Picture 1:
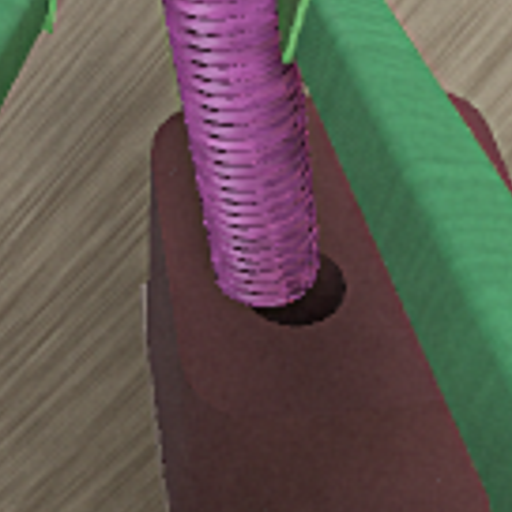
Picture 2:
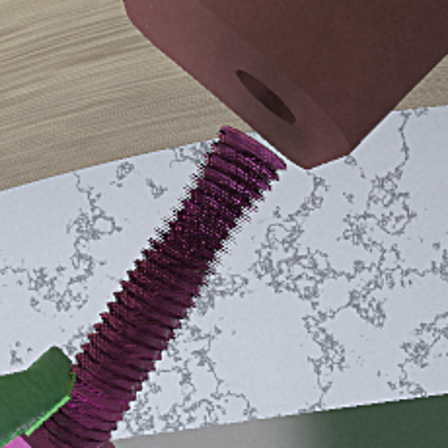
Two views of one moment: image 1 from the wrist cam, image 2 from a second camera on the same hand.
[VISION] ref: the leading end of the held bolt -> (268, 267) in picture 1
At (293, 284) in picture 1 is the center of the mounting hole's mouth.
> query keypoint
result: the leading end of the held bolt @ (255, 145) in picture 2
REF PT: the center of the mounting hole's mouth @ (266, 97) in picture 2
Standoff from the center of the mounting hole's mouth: 9.6 mm
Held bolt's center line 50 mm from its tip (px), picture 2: (121, 351)
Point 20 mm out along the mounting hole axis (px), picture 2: (199, 166)
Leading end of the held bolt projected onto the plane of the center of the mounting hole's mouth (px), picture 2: (287, 111)
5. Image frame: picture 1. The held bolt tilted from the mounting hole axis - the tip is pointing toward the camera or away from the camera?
Away
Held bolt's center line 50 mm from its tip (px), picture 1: (231, 22)
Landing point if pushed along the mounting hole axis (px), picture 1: (263, 304)
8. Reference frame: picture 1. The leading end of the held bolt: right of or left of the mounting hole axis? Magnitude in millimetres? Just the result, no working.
Left, 4.1 mm
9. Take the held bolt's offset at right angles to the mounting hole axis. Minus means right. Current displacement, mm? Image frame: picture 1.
4.1 mm
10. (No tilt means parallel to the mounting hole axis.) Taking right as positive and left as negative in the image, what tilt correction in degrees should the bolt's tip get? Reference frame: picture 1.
-9°
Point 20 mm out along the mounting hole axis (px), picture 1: (305, 202)
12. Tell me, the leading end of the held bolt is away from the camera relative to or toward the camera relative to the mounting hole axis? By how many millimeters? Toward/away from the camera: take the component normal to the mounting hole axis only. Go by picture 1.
Toward, 4.6 mm
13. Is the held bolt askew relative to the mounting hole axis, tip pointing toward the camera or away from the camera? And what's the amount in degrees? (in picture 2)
Toward, 1°
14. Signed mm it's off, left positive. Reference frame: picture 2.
-5.2 mm
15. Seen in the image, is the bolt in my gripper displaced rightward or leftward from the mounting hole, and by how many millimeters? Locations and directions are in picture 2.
Rightward, 5.2 mm
